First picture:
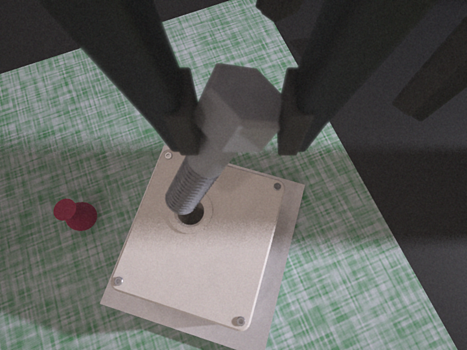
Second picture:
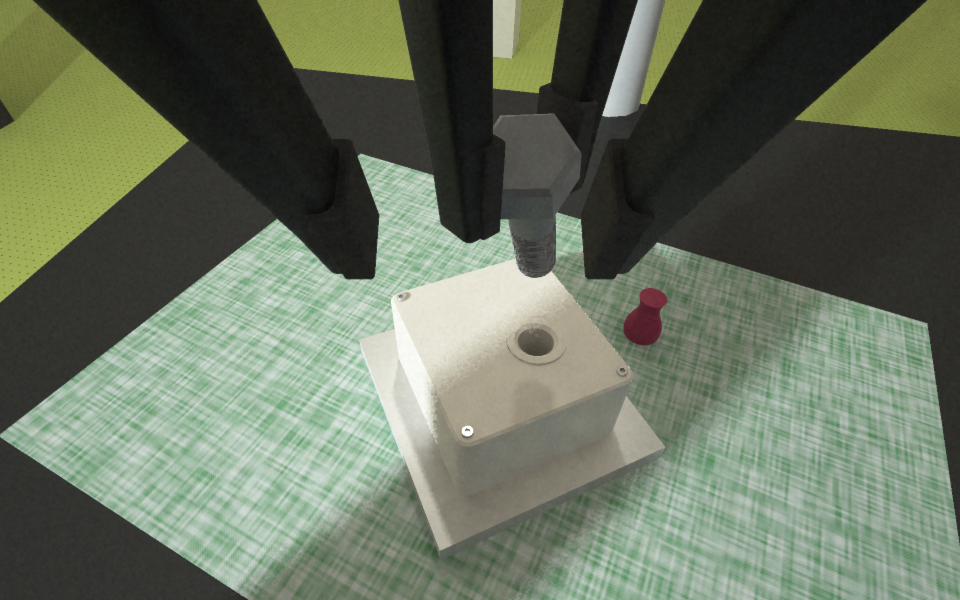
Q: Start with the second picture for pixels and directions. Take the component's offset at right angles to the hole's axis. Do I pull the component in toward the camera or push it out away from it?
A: Pull it in toward the camera, 1 mm.

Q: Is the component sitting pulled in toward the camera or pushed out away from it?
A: Pushed out away from the camera, 1 mm.

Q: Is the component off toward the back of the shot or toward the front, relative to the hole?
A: Toward the back

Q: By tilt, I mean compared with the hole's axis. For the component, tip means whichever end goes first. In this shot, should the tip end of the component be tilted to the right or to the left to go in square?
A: It should be tilted to the left.

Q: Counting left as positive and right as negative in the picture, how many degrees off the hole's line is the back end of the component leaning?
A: 4°

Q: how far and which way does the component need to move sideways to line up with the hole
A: 5 mm right

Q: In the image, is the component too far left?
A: Yes

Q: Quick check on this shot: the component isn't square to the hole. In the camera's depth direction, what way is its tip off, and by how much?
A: Away from the camera, 28°
